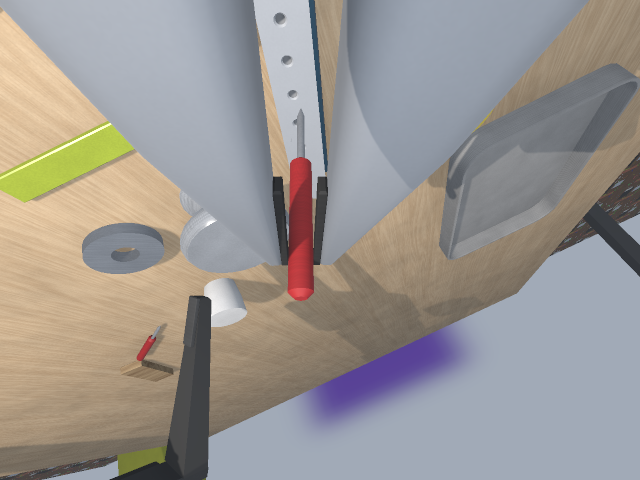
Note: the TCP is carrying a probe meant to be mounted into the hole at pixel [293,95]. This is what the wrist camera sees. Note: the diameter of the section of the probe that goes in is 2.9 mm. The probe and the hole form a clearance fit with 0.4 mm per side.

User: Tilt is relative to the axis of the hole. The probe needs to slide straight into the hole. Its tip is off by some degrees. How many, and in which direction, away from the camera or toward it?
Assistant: 3 degrees, toward the camera.

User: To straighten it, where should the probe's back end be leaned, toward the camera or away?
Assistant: It should be leaned toward the camera.

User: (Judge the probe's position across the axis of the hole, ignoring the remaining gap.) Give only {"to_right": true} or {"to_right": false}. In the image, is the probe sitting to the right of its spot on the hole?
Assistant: {"to_right": true}

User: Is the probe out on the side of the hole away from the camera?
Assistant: No

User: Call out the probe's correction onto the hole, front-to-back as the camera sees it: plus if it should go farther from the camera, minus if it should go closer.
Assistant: +6.5 mm

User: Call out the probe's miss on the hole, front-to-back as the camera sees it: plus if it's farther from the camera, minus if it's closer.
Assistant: -6.5 mm

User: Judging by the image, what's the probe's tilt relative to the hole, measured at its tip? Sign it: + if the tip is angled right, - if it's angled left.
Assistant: 2°

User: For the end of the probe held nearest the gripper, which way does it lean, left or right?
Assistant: left

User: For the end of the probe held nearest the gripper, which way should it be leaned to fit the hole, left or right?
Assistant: right
